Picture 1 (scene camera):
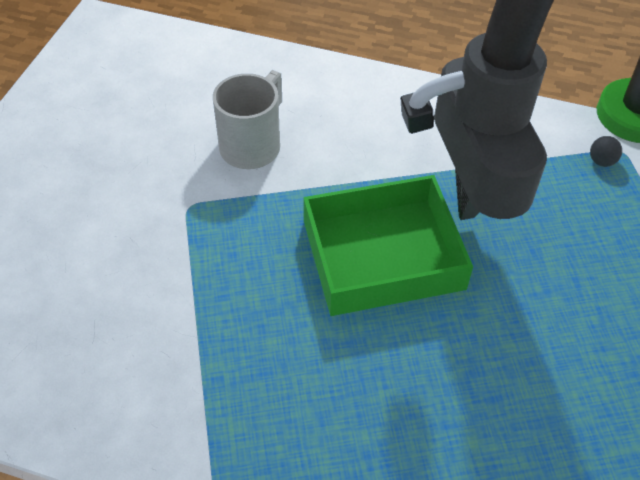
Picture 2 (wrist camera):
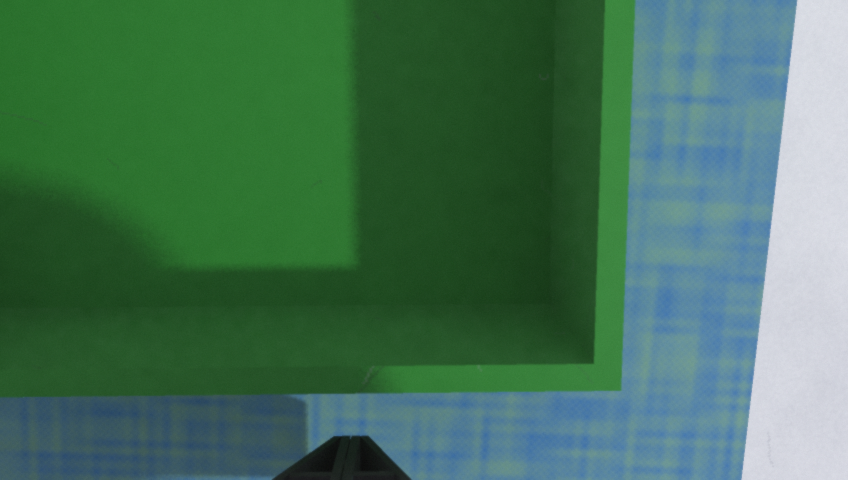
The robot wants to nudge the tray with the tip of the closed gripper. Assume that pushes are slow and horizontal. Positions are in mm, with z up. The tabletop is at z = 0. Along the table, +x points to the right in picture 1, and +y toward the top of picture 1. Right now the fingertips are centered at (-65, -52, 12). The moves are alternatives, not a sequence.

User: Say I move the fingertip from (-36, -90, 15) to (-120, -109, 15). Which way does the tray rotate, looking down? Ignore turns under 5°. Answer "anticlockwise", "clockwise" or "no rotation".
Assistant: clockwise

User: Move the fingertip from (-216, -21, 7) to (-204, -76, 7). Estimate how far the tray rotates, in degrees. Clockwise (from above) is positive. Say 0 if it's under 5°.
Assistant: -19

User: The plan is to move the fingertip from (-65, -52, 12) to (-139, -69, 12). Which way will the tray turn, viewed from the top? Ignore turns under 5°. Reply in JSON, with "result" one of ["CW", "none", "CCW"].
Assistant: {"result": "CCW"}

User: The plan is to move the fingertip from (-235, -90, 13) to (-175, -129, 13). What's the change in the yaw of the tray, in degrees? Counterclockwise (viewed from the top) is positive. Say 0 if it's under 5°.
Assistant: 19

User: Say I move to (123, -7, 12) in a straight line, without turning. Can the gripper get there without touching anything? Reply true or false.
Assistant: true

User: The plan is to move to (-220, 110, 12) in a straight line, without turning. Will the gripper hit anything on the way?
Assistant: Yes.

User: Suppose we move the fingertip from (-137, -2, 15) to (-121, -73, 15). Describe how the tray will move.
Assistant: It slides, and turns clockwise by about 20° (seen from above).

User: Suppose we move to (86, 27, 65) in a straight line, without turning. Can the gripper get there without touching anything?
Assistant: Yes

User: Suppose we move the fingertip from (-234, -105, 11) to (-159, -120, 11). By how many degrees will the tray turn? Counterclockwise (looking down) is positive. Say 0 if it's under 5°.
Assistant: 13

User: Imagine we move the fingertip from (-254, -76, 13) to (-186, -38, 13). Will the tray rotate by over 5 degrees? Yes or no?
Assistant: Yes

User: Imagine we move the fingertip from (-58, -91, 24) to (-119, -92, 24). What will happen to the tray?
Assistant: It slides along with almost no turn.

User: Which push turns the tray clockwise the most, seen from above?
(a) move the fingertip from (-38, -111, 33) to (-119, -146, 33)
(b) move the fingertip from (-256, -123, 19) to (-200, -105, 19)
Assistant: (a)

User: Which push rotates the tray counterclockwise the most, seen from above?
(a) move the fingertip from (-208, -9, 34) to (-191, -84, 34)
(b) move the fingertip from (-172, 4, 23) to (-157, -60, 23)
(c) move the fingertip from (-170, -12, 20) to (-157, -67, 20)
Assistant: (a)

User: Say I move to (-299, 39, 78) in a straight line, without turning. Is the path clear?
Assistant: No
